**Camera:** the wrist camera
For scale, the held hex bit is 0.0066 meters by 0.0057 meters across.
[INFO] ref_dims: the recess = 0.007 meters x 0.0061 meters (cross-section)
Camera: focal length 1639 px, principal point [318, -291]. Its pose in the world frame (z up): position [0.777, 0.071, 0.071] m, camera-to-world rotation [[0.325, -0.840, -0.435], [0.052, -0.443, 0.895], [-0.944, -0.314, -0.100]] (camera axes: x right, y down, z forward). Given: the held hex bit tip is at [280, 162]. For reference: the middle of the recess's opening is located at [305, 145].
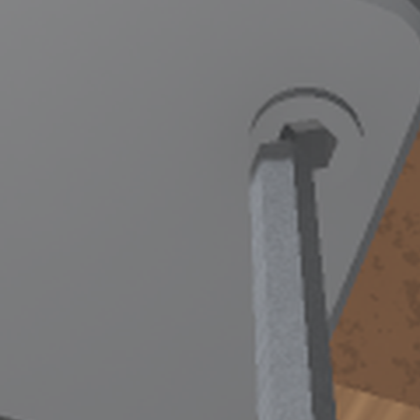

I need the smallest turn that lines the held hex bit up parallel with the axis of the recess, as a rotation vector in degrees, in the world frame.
[-4, -1, 0]
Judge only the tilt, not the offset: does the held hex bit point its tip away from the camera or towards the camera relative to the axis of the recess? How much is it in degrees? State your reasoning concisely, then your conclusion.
If it were straight, the held hex bit would be seen about 33° from end-on
It's seen about 35° from end-on
Its back end leans 35 - 33 = 2° away from the camera, so its tip points towards the camera
Answer: 2° towards
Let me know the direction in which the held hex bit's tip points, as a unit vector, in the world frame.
[-0.15, 0.99, 0.07]
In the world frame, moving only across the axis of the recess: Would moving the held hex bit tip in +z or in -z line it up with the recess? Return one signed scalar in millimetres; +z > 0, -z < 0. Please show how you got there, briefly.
Move right ≈ 2.6 mm, along [0.30, 0.05, -0.95]
Move away from the camera ≈ -0.7 mm, along [-0.94, -0.15, -0.30]
z: 2.6 × -0.95 + -0.7 × -0.3 = -2.3 mm
Answer: -2.3
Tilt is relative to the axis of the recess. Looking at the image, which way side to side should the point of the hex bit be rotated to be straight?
Right
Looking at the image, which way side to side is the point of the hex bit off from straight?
Left
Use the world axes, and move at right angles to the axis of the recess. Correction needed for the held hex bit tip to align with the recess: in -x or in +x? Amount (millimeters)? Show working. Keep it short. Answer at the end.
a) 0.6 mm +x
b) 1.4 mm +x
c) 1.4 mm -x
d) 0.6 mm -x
Move right ≈ 2.6 mm, along [0.30, 0.05, -0.95]
Move away from the camera ≈ -0.7 mm, along [-0.94, -0.15, -0.30]
x: 2.6 × 0.3 + -0.7 × -0.94 = 1.4 mm
Answer: b
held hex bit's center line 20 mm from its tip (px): [288, 289]
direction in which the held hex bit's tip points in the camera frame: [-0.06, -0.33, 0.94]
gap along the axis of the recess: 2.0 mm
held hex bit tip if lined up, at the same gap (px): [305, 156]
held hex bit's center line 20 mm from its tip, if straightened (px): [275, 284]
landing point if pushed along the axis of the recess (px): [281, 151]
